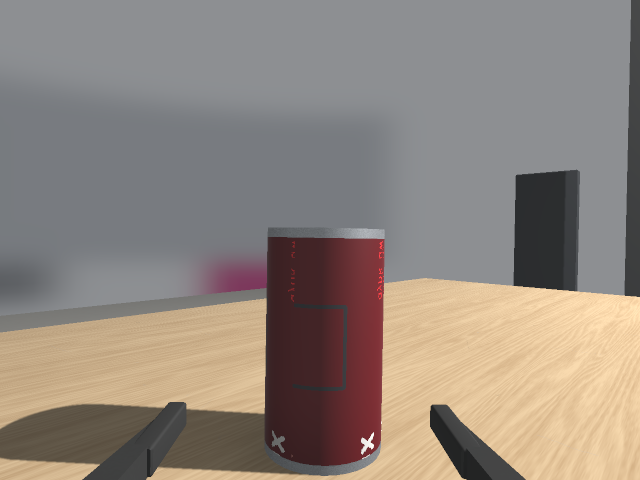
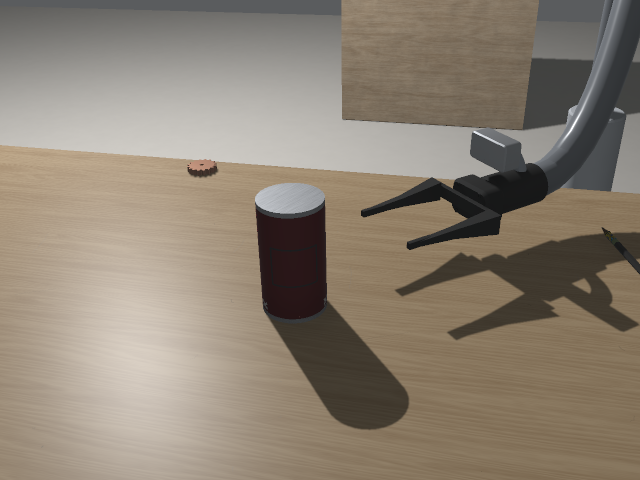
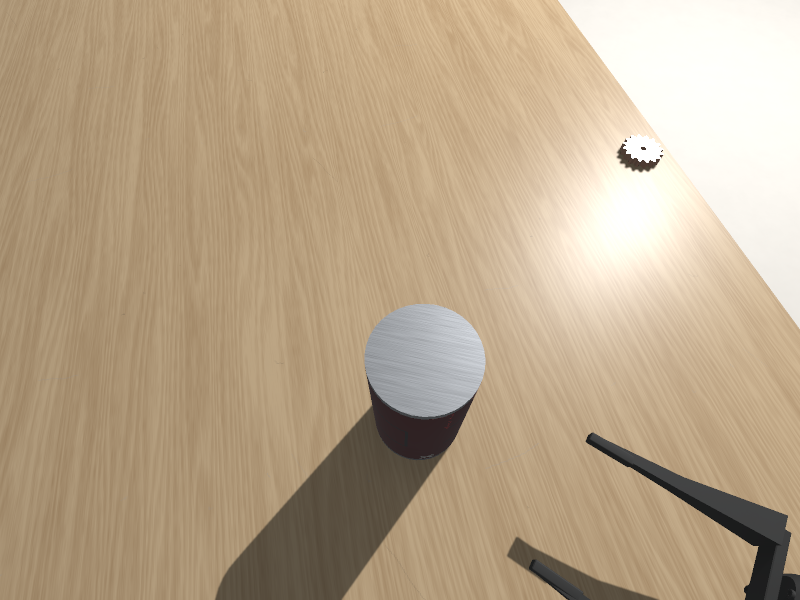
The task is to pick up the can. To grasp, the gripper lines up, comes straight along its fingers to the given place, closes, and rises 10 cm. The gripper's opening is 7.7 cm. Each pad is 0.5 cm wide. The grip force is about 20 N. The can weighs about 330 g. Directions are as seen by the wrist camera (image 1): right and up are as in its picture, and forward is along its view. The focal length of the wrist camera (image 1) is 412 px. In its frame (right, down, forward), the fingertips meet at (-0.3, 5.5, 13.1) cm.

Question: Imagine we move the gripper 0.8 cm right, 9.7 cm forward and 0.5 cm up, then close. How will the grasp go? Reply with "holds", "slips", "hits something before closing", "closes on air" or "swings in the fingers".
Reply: holds
